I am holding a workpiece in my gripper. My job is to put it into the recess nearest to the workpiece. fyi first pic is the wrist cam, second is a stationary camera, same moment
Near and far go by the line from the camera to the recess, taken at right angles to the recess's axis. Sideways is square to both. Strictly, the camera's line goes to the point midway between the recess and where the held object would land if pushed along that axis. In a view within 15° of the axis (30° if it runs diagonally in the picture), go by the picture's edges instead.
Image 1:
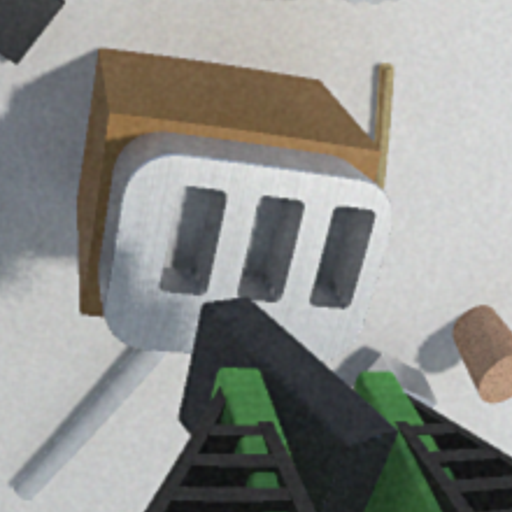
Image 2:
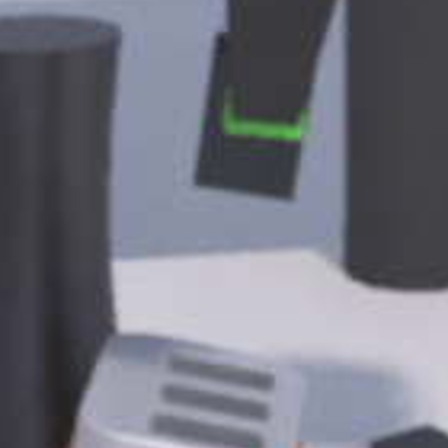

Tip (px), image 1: (212, 360)
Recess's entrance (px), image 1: (193, 242)
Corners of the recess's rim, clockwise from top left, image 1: (178, 184), (228, 190), (206, 296), (157, 291)
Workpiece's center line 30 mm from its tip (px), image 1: (323, 480)
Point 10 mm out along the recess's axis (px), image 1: (202, 261)
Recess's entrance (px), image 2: (221, 373)
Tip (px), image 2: (244, 182)
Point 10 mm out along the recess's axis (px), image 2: (229, 331)
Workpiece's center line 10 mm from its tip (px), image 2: (250, 145)
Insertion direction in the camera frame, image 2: [-0.17, 0.96, 0.22]
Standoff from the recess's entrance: 43 mm
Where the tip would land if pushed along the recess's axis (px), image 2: (209, 364)
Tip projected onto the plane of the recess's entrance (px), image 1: (171, 253)

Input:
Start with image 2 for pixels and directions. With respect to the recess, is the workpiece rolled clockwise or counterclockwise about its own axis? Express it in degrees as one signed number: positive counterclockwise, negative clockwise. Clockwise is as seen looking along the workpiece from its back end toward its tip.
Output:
3

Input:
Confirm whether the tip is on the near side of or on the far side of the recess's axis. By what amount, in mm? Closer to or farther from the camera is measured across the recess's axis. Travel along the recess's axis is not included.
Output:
Far side, 4 mm

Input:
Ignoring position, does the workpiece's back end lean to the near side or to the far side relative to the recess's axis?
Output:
Near side
